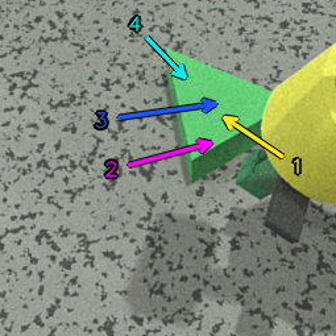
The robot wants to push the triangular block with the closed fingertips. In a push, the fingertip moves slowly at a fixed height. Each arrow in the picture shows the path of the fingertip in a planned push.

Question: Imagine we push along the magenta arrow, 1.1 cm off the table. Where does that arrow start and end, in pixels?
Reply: From [129, 164] to [210, 143]

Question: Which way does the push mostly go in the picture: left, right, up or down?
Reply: right

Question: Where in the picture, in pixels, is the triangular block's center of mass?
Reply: [215, 112]

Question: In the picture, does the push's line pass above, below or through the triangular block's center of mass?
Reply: Below it

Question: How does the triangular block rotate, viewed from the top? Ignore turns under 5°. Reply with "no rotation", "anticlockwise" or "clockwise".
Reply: anticlockwise
